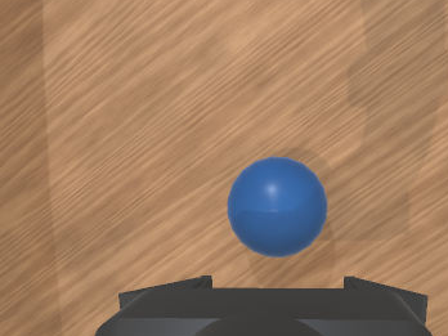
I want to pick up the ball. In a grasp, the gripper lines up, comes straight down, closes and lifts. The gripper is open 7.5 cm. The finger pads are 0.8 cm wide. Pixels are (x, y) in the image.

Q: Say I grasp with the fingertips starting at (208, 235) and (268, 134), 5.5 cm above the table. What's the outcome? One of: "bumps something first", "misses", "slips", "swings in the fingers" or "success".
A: slips
